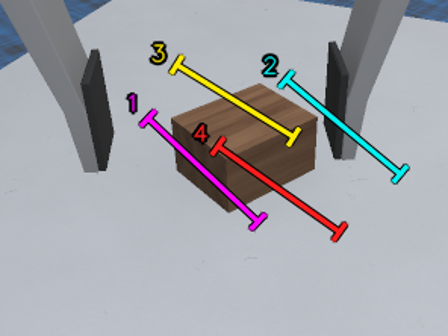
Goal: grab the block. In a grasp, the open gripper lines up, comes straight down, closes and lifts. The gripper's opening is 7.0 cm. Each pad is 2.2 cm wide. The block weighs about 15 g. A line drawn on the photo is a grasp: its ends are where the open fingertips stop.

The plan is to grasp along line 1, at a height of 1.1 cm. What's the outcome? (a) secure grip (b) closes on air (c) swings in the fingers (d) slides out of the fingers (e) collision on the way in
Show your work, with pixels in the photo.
Open fingertips: [148, 118] and [258, 221]
Way in: clear.
The fingers overlap it by 1.1 cm from their tips.
Width at the pads: 3.0 cm
Once gripped, the pads press on it head-on.
Weight: about 15 g
Center of mass: [245, 144], 1.6 cm horizontally from the middle of where it's gripped
The pads can hold that.
Answer: a
